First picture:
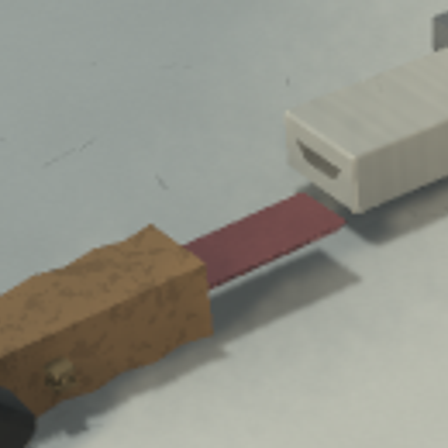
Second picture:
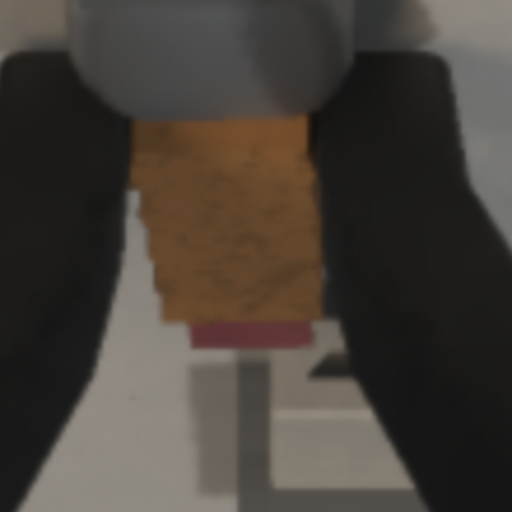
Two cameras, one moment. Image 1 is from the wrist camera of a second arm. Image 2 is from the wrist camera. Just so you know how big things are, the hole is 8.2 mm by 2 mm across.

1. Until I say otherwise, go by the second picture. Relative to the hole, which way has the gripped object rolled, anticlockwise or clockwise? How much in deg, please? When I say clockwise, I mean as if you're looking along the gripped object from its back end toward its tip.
0 degrees

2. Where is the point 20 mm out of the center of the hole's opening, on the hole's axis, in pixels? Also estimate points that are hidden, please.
(376, 279)

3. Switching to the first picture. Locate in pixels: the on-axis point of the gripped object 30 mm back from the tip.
(67, 331)

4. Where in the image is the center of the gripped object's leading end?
(325, 213)

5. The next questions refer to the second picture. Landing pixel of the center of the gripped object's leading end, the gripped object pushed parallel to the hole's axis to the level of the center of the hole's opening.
(253, 353)

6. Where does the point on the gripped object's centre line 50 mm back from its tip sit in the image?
(216, 63)

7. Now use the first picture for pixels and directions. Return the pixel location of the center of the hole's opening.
(318, 162)

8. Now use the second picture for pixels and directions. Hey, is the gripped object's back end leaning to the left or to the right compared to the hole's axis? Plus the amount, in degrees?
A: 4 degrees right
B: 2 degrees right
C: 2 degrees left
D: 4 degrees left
C

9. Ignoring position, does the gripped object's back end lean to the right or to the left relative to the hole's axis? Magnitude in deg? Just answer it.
left, 2 degrees

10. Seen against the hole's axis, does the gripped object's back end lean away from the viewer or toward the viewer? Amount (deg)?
away, 1 degree

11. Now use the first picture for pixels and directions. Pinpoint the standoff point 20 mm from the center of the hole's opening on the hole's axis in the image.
(152, 230)

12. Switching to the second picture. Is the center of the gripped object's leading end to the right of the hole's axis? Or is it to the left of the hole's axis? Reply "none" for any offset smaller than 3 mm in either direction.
left

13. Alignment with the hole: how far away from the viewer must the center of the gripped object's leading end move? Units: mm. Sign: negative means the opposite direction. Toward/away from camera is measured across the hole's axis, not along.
-0.6

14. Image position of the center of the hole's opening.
(369, 365)

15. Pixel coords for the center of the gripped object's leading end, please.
(252, 336)

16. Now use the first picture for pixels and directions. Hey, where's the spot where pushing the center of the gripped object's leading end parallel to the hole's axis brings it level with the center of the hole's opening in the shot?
(360, 198)
